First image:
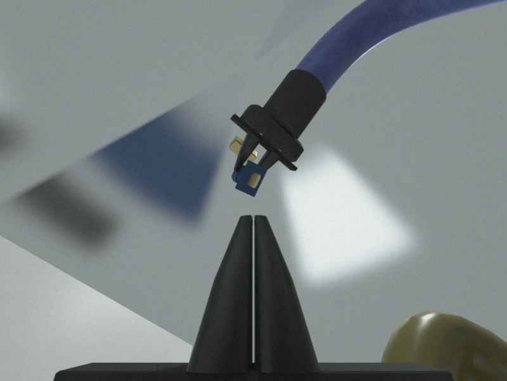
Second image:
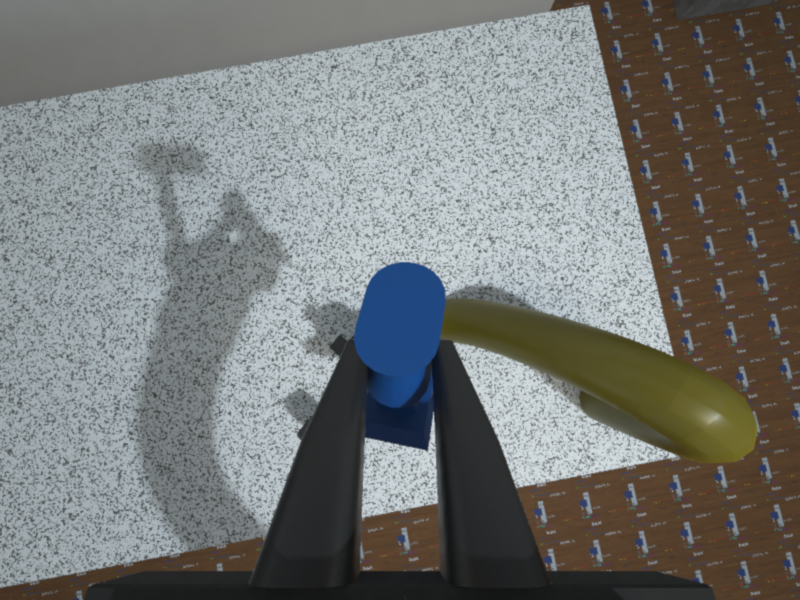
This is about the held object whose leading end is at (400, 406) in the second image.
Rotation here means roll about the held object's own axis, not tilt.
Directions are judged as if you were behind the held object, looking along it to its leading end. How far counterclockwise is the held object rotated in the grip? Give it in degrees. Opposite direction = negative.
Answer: -11
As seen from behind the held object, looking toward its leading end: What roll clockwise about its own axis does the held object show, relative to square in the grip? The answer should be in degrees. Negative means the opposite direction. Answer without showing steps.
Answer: 11
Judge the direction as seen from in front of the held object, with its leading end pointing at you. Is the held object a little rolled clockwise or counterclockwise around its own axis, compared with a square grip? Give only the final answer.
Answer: Counterclockwise
